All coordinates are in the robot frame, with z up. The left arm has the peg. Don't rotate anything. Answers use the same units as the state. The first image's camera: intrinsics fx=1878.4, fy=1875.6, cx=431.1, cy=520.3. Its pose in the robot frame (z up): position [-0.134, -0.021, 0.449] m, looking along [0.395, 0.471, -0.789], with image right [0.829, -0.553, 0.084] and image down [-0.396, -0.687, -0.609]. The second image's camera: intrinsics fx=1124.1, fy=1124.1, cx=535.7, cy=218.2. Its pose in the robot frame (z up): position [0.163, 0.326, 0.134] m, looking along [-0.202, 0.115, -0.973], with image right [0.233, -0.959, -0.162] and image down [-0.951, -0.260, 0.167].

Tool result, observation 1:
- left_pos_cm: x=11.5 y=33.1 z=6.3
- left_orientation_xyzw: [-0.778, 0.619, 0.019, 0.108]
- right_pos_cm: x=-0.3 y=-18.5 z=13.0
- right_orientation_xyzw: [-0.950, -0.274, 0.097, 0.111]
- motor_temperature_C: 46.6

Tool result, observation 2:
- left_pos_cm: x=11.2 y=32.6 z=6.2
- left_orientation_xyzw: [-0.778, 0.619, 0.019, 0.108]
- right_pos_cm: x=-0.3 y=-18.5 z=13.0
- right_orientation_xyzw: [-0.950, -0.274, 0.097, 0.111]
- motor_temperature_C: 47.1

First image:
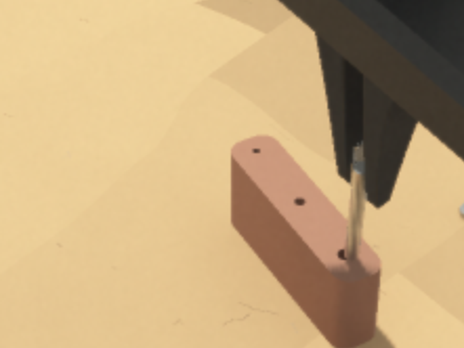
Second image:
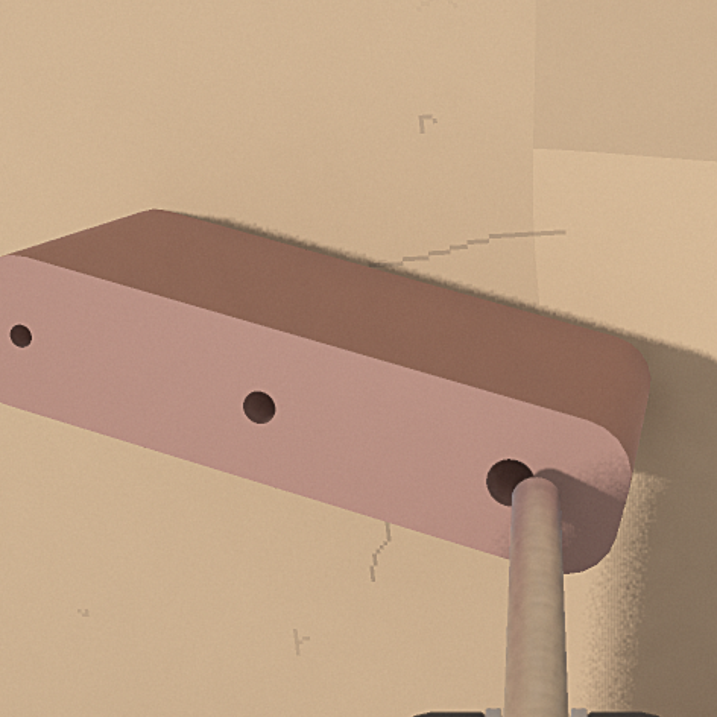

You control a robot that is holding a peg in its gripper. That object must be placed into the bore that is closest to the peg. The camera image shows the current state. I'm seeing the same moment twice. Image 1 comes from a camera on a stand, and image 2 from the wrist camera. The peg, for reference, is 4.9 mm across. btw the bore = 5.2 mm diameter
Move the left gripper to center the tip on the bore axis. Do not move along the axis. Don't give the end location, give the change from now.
x=0.0 y=0.3 z=0.0
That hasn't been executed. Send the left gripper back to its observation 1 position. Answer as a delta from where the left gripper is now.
x=0.3 y=0.5 z=0.1
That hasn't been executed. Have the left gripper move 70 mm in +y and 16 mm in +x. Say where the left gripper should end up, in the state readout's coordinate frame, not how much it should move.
x=12.8 y=39.6 z=6.2
